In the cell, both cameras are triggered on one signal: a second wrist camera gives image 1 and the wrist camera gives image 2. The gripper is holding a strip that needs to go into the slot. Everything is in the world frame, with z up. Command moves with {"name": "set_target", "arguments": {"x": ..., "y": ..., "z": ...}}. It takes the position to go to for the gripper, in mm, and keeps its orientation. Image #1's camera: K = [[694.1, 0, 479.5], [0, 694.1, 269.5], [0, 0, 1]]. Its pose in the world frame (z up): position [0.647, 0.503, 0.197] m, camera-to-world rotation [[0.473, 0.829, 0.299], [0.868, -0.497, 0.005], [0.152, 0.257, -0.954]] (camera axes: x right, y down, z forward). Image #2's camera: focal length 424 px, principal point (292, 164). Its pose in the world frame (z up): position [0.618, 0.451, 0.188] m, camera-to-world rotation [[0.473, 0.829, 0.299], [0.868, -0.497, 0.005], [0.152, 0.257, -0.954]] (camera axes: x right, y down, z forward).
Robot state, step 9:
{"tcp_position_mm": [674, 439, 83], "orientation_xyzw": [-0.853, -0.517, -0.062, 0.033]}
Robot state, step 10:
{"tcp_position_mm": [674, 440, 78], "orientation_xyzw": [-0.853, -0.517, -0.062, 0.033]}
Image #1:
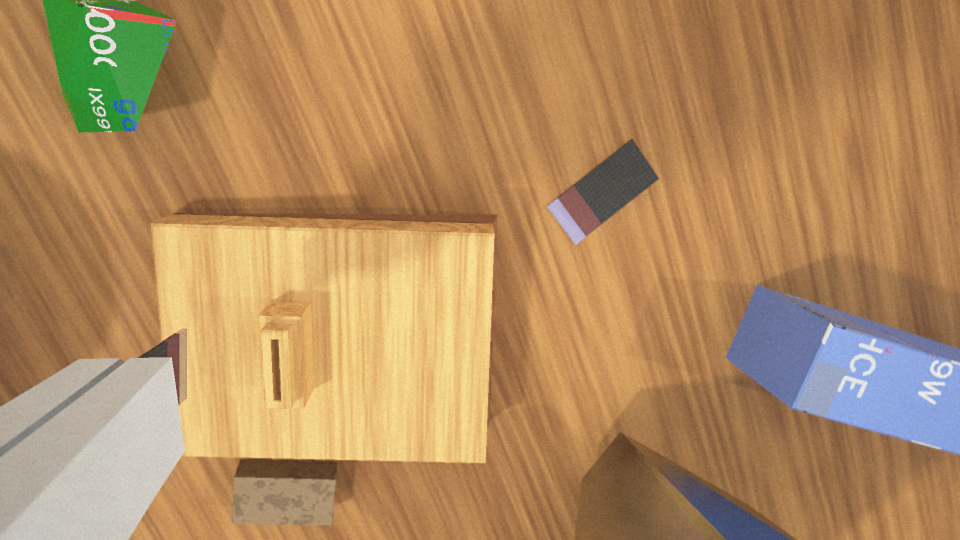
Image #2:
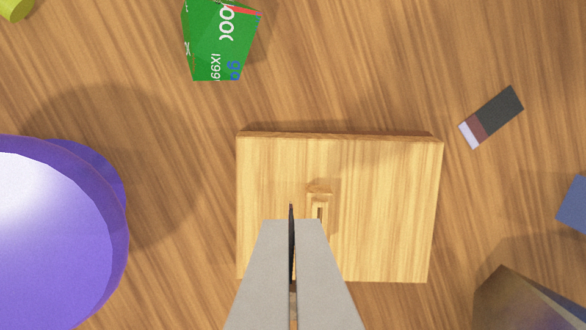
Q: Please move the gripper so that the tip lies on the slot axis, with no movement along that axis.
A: {"name": "set_target", "arguments": {"x": 689, "y": 445, "z": 80}}
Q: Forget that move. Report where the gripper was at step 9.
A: [674, 439, 83]
